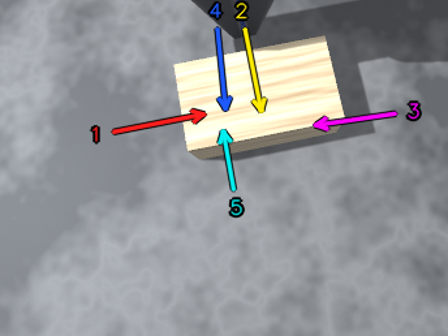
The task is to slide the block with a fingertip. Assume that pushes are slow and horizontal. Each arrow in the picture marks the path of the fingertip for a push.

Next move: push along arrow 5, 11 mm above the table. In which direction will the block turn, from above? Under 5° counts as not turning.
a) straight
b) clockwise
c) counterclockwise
b
